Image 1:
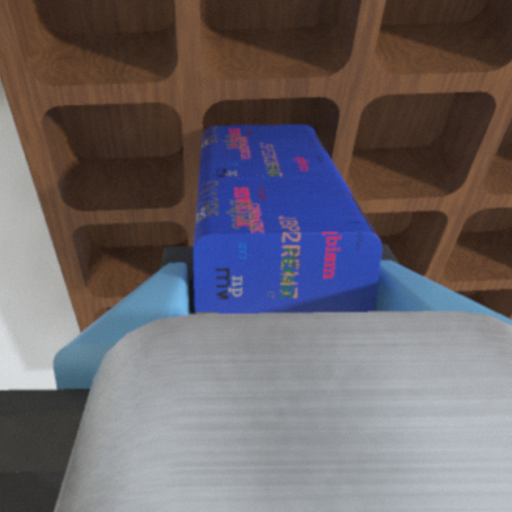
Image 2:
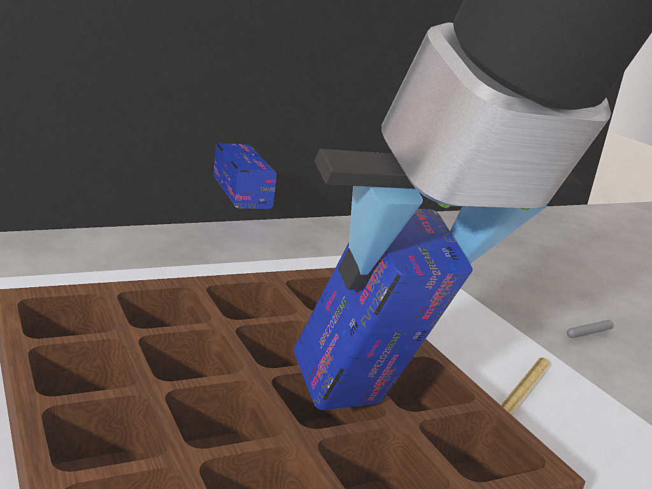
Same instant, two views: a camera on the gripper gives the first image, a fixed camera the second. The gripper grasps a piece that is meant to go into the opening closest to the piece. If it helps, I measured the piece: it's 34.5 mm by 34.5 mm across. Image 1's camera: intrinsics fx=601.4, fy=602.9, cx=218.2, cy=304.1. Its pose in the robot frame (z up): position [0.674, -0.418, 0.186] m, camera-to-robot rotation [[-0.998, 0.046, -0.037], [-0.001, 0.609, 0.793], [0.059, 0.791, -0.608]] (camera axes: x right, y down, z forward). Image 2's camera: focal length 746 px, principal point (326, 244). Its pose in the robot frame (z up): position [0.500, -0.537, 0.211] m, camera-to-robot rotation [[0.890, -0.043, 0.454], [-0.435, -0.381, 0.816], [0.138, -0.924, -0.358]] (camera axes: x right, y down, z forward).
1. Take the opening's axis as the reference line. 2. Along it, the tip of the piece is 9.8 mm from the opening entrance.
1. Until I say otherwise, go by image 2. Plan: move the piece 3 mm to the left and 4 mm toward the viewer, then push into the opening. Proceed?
Not yet. Swing the piece's tail end 15° to the left and 19° away from the viewer, pivoting on its tip. Then make that move, and slide it straight in.
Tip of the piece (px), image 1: (257, 180)
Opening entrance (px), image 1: (268, 155)
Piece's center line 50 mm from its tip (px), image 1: (270, 243)
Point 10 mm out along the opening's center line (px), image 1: (271, 176)
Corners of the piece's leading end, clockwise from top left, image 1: (201, 125), (315, 124), (308, 231), (204, 232)
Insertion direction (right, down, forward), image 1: [-0.06, -0.79, 0.61]
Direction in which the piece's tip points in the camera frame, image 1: [0.00, -0.49, 0.87]
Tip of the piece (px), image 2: (338, 373)
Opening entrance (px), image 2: (328, 396)
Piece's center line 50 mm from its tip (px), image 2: (382, 300)
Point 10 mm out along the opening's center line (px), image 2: (331, 376)
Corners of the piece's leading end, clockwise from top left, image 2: (291, 345), (357, 340), (385, 402), (316, 411)
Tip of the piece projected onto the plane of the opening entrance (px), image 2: (335, 392)
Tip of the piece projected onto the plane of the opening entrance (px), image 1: (254, 160)
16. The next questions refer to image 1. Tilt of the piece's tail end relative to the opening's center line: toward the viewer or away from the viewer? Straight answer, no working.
Toward
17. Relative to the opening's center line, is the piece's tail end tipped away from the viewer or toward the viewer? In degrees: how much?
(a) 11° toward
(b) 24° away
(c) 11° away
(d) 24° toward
d
